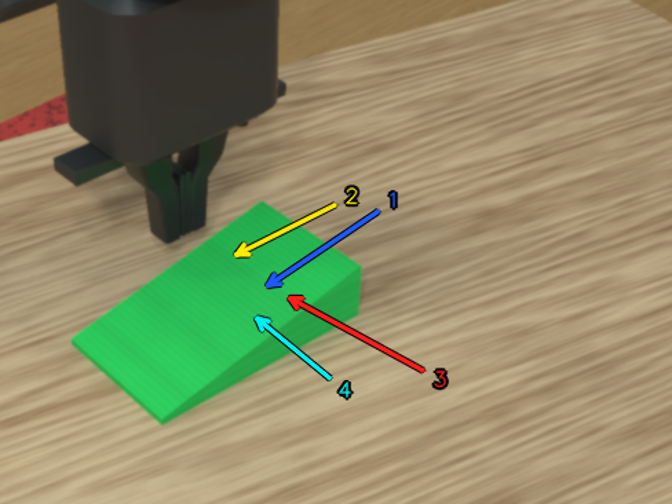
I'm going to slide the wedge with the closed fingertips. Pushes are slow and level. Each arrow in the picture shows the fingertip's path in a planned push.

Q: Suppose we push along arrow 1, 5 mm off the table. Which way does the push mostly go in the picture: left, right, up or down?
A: left

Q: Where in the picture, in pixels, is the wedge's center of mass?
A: (240, 300)

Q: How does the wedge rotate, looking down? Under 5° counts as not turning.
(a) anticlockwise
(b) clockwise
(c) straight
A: c
